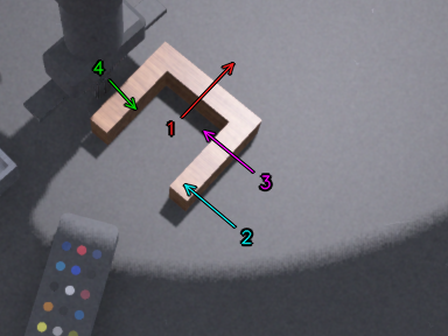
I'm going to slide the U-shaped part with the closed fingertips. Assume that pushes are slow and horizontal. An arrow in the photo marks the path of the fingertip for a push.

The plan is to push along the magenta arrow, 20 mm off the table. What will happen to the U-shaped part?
It slides along with almost no turn.
